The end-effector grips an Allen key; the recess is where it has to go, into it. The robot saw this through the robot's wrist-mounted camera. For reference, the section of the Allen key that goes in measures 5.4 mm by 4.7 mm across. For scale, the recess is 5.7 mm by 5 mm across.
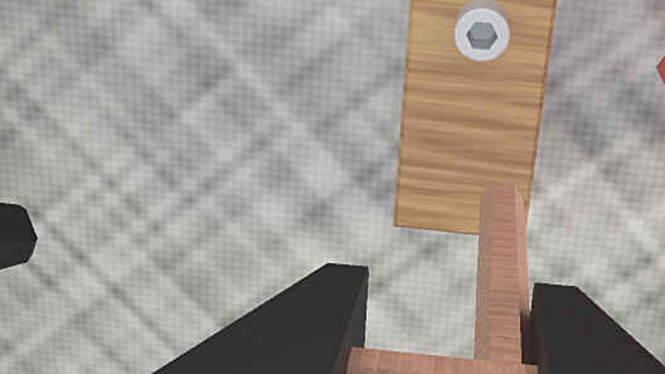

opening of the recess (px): (481, 35)
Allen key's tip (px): (501, 199)
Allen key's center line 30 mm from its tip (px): (503, 336)
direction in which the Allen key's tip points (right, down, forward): [0.09, -0.37, 0.92]
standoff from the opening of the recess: 56.1 mm
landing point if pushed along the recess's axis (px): (500, 61)

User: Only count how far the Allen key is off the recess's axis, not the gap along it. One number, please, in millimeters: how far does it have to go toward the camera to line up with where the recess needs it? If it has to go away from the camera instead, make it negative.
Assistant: +4.7 mm

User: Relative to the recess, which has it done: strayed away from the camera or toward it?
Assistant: away

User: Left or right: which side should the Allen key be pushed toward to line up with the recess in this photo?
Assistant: left

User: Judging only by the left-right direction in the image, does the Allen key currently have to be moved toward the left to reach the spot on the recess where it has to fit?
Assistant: Yes
